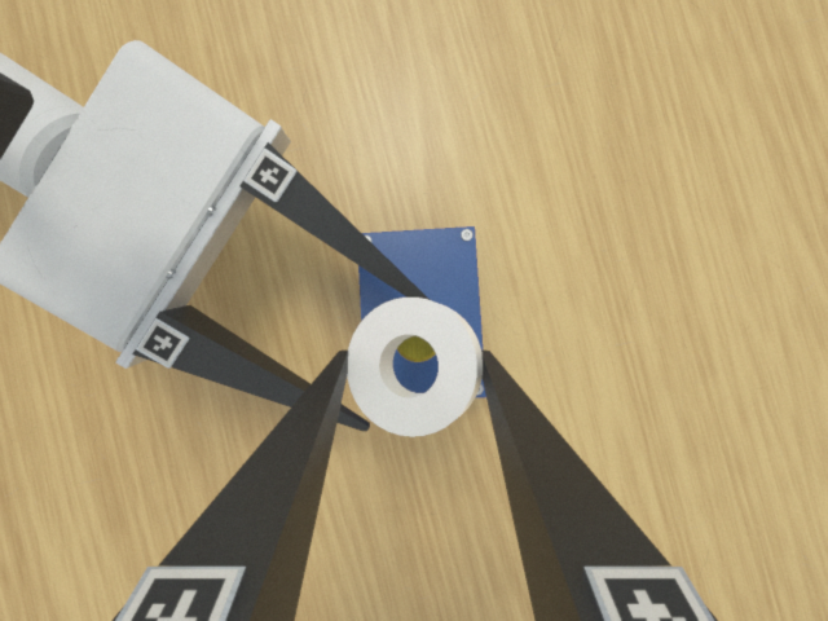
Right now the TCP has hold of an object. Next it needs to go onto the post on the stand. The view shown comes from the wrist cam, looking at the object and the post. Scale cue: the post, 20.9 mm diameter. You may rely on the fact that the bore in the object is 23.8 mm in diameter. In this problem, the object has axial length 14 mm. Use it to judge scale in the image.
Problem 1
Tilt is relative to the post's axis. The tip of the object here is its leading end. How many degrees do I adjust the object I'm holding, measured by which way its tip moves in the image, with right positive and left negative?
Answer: -18°
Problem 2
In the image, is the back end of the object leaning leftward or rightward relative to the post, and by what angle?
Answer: Leftward, 18°
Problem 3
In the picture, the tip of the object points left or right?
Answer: right
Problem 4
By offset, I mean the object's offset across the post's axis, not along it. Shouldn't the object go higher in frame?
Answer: Yes
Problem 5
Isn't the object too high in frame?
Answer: No
